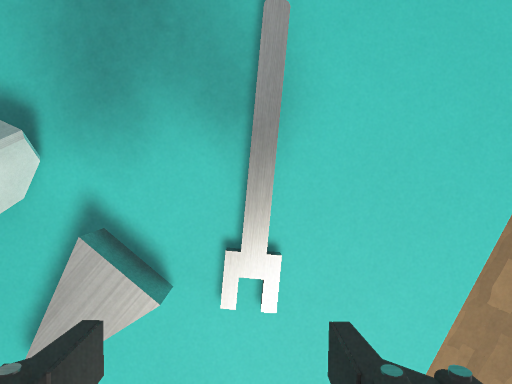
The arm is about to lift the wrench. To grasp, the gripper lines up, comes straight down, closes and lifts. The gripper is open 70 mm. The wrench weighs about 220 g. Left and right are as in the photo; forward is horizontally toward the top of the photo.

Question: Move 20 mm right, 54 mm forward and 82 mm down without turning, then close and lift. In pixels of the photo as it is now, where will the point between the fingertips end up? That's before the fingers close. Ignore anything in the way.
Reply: (267, 175)

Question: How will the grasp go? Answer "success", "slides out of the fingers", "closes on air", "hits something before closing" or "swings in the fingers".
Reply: closes on air
